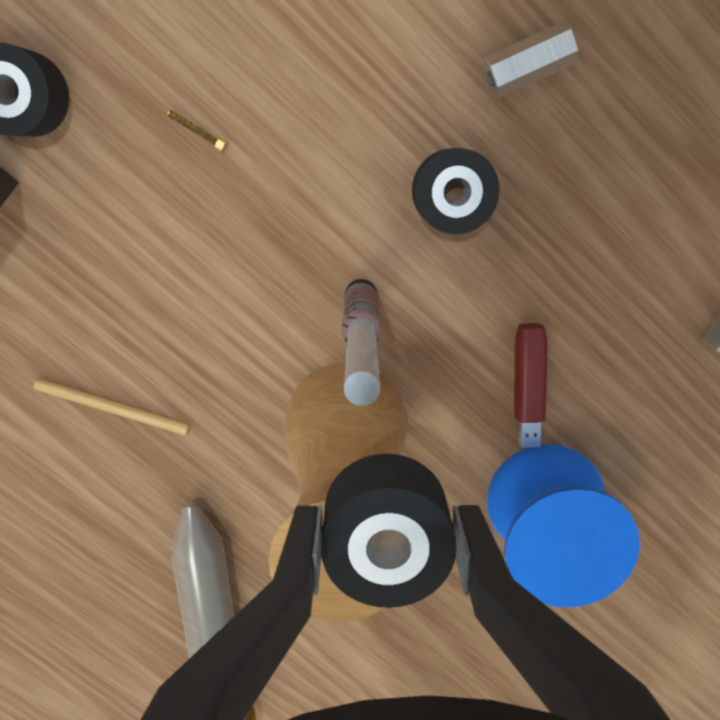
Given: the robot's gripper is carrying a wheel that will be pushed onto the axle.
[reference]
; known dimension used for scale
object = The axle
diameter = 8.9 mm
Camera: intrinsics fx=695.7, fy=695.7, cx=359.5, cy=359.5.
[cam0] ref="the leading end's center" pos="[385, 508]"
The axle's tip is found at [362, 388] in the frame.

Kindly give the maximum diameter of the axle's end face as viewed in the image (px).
36 px
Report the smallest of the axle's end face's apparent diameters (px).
34 px
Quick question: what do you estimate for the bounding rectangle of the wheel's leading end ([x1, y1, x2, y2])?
[325, 452, 446, 561]
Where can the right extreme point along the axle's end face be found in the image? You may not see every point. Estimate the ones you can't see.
[380, 387]
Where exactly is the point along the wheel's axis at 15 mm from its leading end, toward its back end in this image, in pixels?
[388, 539]
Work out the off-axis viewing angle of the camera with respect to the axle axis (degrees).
19°
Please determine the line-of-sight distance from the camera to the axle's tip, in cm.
17.2 cm
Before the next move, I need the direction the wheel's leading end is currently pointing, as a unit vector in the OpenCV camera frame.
[0.00, -0.29, 0.96]
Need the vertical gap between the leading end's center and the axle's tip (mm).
4.7 mm
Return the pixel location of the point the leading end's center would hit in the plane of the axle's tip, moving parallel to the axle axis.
[385, 499]
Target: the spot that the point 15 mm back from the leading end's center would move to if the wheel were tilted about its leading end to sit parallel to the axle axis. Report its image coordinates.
[388, 539]
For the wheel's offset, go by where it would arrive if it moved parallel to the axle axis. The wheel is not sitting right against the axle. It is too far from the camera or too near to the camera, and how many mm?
Too far from the camera, by 30.5 mm.
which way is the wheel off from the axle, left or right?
right
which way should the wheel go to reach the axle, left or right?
left
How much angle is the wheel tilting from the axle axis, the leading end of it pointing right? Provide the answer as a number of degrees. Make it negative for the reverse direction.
0
